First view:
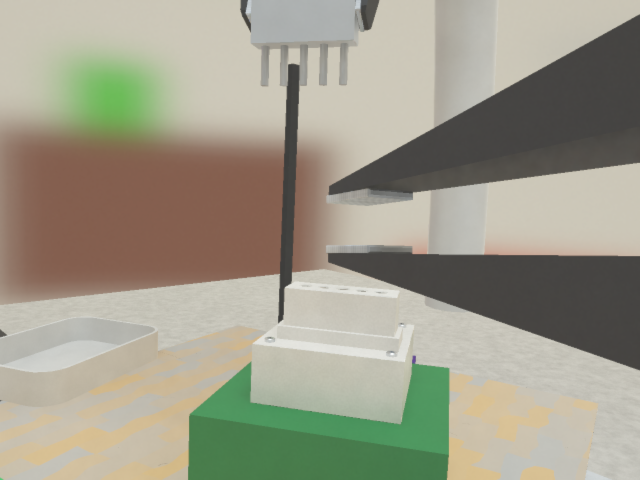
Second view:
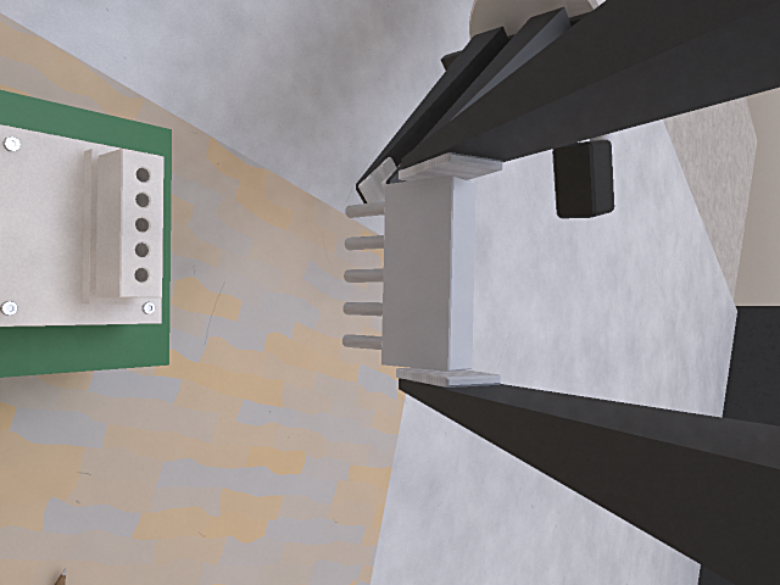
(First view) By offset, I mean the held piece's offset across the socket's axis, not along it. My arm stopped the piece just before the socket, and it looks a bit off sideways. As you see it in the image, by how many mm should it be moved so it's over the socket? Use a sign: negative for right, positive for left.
-19.8 mm
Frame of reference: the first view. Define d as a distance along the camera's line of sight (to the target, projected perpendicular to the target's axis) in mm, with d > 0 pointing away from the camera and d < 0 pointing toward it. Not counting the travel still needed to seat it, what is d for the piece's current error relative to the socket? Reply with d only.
-5.8
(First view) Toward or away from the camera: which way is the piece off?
Toward the camera
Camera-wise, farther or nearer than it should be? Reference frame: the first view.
Nearer
